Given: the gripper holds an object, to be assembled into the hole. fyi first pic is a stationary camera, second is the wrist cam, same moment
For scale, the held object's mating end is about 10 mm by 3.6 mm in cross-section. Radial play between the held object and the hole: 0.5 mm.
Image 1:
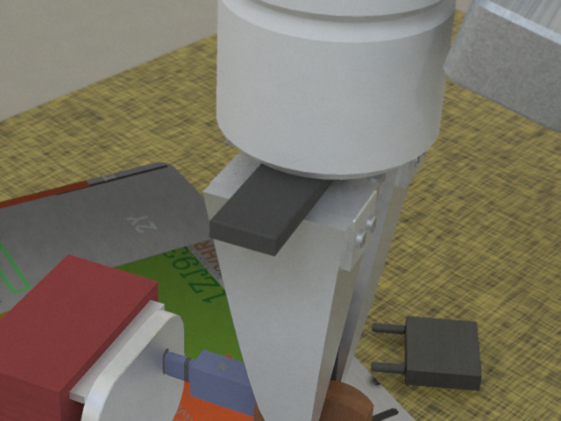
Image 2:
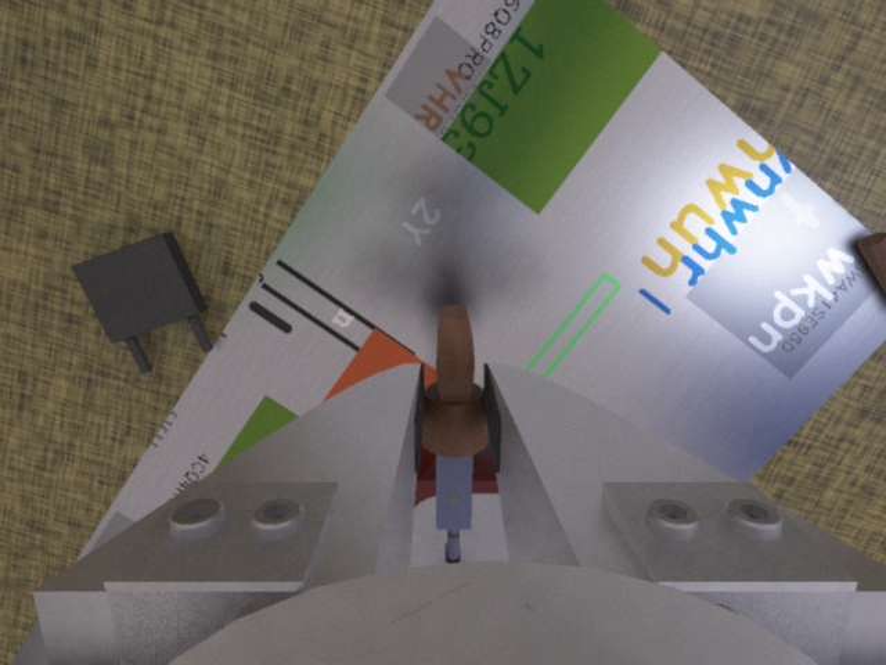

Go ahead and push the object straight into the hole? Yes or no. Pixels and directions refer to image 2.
Yes. It's lined up and straight, so guide it straight in.
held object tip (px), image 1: (166, 362)
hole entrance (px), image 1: (165, 361)
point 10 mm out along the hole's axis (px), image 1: (191, 369)
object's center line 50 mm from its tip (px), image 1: (298, 406)
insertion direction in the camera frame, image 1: [-0.92, -0.25, 0.31]
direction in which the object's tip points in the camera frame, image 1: [-0.92, -0.25, 0.31]
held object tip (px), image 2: (453, 550)
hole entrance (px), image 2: (452, 552)
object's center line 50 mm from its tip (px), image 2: (454, 398)
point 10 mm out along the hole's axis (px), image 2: (452, 523)
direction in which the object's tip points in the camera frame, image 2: [0.00, 0.97, 0.26]
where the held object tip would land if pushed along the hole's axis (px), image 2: (453, 551)
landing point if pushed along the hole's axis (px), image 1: (165, 362)
